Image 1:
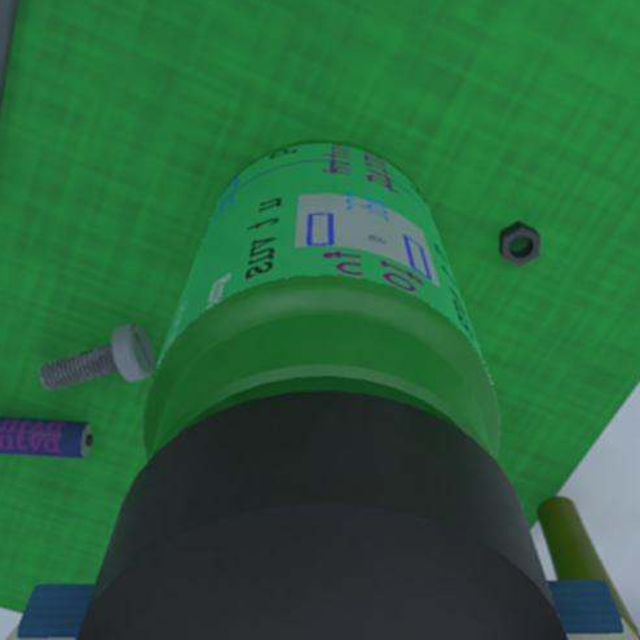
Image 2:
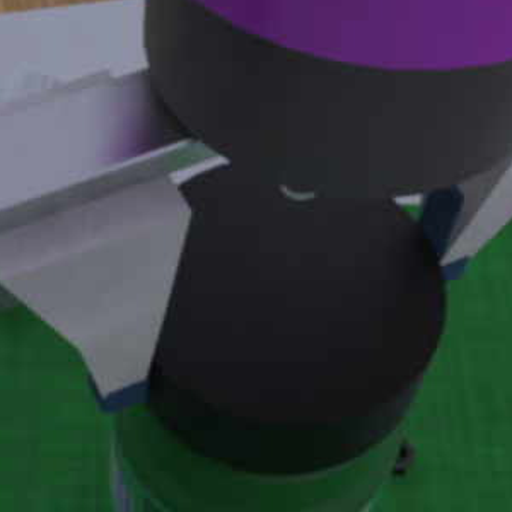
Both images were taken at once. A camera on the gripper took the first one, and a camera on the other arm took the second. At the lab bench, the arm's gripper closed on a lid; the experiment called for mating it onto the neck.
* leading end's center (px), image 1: [322, 559]
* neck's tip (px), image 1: [321, 522]
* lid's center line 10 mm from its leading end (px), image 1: [322, 620]
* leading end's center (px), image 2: [271, 338]
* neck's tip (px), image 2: [267, 355]
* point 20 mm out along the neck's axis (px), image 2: [279, 302]
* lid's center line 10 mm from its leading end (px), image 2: [278, 311]
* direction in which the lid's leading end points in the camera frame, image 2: [0.02, 0.54, 0.84]
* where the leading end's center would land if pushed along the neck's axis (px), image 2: [267, 356]
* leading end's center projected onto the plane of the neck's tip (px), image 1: [321, 523]
